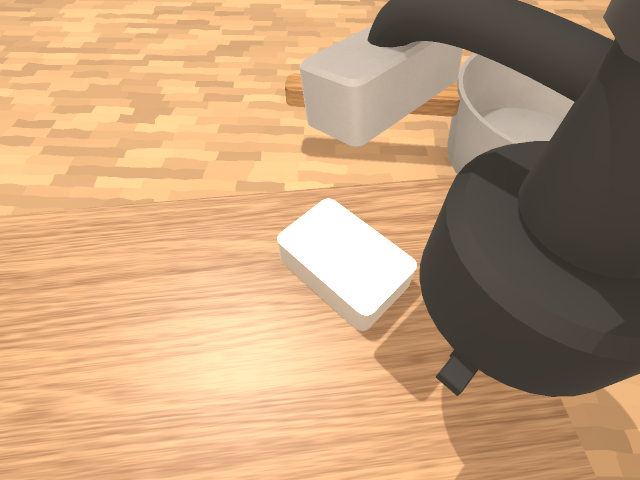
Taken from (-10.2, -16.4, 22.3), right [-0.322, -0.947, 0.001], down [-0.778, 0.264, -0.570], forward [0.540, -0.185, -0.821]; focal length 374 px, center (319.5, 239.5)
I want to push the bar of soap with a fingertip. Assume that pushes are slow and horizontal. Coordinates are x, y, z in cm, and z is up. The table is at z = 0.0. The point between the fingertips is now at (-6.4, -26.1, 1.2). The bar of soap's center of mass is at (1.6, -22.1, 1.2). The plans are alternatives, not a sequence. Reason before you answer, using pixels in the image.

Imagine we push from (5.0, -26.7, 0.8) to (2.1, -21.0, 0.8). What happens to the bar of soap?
Center of mass: (344, 260)
Path: (385, 209) to (325, 261)
Looking along the push, its line passes 1.0 cm right of the center of mass.
Pushing on the right turns it counterclockwise.
Answer: It slides, and turns counterclockwise by about 30° (seen from above).

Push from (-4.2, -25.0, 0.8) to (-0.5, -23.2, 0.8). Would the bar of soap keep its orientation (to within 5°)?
Center of mass: (344, 260)
Path: (423, 328) to (370, 285)
The line of the push goes through the center of mass.
That leaves almost no lever to turn it.
Answer: Yes

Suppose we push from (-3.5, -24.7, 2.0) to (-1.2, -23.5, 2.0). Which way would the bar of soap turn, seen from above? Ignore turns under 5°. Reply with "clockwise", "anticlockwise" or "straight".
Center of mass: (344, 260)
Path: (416, 312) to (381, 283)
The line of the push goes through the center of mass.
That leaves almost no lever to turn it.
Answer: straight

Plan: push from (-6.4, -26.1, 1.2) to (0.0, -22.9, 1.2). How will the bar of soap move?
Center of mass: (344, 260)
Path: (459, 354) to (364, 276)
The line of the push goes through the center of mass.
That leaves almost no lever to turn it.
Answer: It slides along with almost no turn.

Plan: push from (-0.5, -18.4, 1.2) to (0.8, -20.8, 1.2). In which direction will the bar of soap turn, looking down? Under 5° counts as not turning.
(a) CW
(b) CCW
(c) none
Center of mass: (344, 260)
Path: (299, 303) to (329, 274)
The line of the push goes through the center of mass.
That leaves almost no lever to turn it.
Answer: c

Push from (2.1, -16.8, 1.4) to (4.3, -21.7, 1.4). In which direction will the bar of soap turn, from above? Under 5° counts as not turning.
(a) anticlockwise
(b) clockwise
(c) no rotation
Center of mass: (344, 260)
Path: (263, 274) to (324, 229)
Looking along the push, its line passes 2.7 cm left of the center of mass.
Pushing on the left turns it clockwise.
Answer: b
